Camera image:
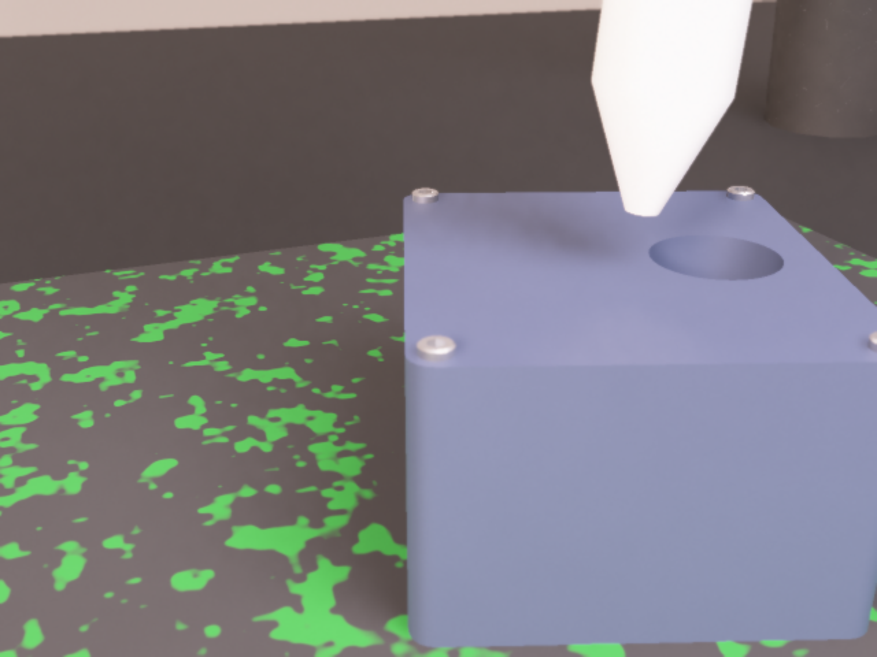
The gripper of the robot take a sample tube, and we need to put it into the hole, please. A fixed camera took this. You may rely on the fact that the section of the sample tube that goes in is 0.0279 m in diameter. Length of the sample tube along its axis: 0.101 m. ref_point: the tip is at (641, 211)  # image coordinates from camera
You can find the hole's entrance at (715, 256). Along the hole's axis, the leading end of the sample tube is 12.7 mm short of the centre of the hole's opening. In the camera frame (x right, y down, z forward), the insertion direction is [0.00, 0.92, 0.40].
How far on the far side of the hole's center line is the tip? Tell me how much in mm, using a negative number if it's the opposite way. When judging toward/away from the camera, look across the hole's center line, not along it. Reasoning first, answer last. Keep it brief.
Tip at (641, 211), hole at (715, 256)
Gap along the axis ≈ 12.7 mm
Pushed straight in, it lands at (637, 269)
Its miss has a component of 19.0 px towards the camera
Scale that way ≈ 1.59 px/mm
Offset = 19.0 / 1.59 = 11.9 mm
=> -11.9
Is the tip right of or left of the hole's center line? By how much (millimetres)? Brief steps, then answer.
Tip at (641, 211), hole at (715, 256)
Gap along the axis ≈ 12.7 mm
Pushed straight in, it lands at (637, 269)
Its miss has a component of 76.5 px left
Scale that way ≈ 4.79 px/mm
Offset = 76.5 / 4.79 = 16.0 mm
=> Left, 16.0 mm
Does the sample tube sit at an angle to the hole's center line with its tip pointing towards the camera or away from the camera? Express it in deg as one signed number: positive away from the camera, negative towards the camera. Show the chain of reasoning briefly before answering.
If it were straight, the sample tube would be seen about 73° from end-on
It's seen about 78° from end-on
Its tail end leans 78 - 73 = 5° away from the camera, so its tip points towards the camera
=> -5
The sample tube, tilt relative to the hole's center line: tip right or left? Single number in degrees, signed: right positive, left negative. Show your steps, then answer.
Tip at (641, 211)
30 mm back along its center line: (666, 63)
If it were straight, that would be at (653, 63)
The difference has a component of 12.2 px right
At about 5.2 px/mm, that's 12.2 / 5.2 = 2.3 mm
Its tail end leans asin(2.3 / 30) = 4° that way, so its tip points left
=> -4
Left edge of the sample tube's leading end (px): (625, 208)
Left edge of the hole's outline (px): (648, 251)
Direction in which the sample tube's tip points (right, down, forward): [-0.10, 0.94, 0.33]
